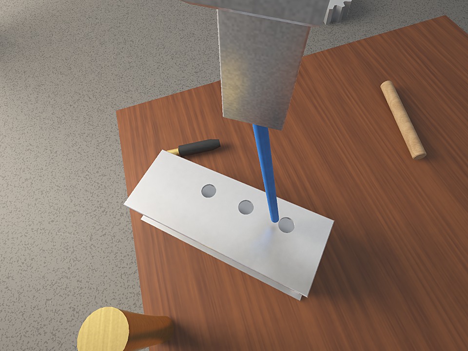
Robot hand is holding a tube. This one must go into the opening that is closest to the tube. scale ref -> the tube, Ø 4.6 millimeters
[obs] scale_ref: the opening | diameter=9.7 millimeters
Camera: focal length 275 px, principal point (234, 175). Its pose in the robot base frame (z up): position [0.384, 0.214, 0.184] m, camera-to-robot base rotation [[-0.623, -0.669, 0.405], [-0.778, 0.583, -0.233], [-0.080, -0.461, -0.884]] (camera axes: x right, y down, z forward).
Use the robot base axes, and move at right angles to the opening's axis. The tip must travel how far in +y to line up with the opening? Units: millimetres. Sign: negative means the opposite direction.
-5.0

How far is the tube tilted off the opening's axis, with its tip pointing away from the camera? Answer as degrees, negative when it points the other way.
0

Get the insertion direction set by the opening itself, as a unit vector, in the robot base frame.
[0.00, 0.00, -1.00]

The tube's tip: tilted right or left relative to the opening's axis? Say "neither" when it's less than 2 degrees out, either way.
right

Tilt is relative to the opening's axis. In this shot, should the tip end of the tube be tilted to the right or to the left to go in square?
It should be tilted to the left.

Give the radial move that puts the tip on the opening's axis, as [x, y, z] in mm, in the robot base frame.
[-5.2, -5.0, 0.0]

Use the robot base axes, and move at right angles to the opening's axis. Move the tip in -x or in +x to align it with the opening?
-x

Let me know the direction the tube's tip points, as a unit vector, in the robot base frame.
[-0.09, -0.06, -0.99]

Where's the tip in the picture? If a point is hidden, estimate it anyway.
(275, 218)

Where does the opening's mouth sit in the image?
(286, 224)

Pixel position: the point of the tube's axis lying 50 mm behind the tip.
(268, 176)

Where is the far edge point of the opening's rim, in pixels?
(288, 217)

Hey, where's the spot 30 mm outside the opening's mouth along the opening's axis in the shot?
(291, 206)

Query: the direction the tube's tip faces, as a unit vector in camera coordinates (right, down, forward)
[0.18, 0.49, 0.85]

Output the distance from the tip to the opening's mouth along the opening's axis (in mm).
9.0 mm

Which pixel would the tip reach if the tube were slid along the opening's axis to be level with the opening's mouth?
(274, 223)

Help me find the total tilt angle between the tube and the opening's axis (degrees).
6 degrees
